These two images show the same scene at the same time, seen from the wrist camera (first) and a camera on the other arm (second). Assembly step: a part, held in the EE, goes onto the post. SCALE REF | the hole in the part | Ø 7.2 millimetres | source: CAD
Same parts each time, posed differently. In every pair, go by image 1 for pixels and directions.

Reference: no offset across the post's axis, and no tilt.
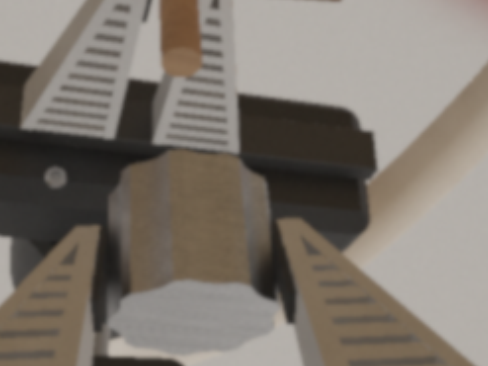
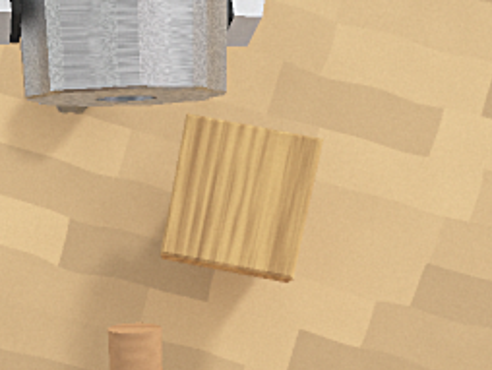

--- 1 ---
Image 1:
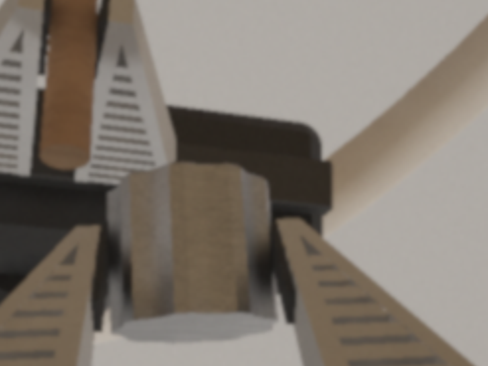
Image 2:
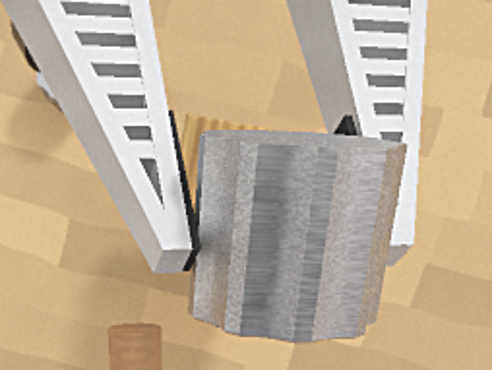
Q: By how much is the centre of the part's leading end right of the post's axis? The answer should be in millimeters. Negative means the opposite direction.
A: 17.5

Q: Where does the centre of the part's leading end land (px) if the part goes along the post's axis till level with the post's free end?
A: (188, 181)

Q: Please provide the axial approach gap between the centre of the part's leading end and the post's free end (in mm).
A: 1.6 mm

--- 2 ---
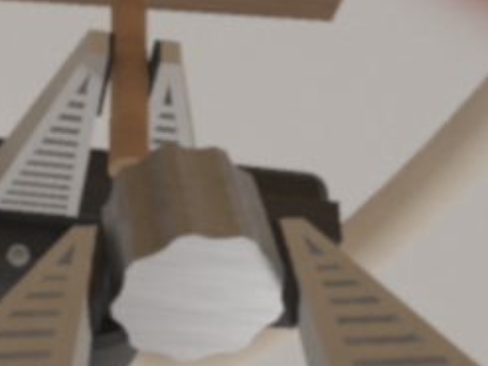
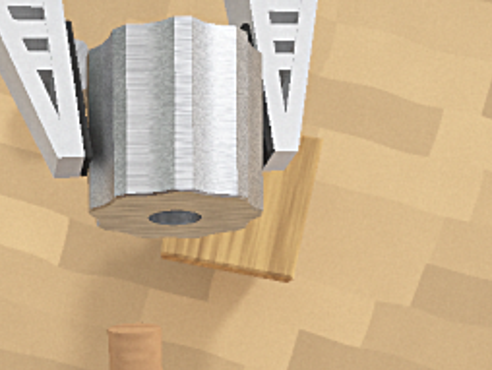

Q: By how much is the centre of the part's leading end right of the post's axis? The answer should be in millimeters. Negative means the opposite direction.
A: 7.9

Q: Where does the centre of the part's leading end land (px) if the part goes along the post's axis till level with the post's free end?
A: (177, 139)

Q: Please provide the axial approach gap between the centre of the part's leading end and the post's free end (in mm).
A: 12.9 mm

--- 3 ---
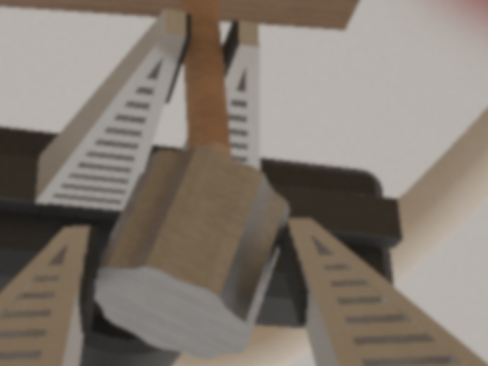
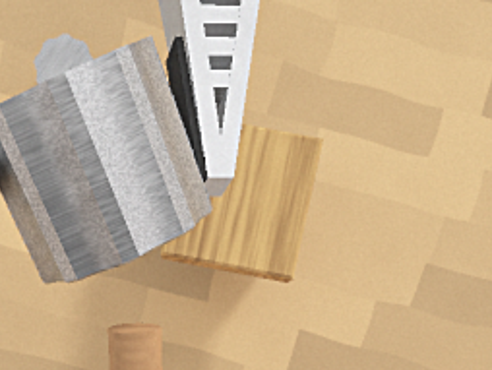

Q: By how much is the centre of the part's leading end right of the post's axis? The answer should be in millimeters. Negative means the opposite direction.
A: 0.2

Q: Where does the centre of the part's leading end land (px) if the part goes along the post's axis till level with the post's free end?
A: (210, 145)

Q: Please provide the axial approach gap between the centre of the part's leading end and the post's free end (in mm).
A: 10.2 mm

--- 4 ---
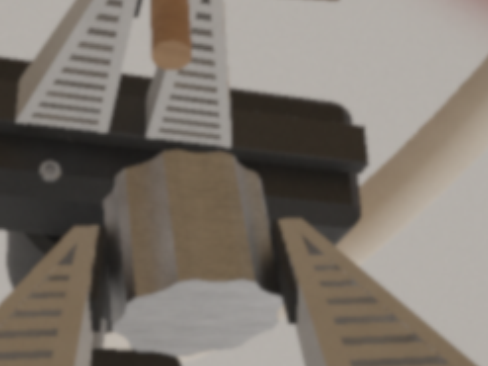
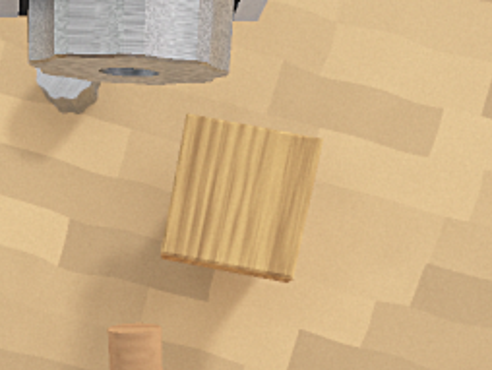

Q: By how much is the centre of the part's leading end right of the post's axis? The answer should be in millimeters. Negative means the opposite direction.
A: 0.8

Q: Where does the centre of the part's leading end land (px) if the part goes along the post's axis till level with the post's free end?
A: (176, 50)

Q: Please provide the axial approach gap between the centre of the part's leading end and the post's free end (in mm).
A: 29.8 mm
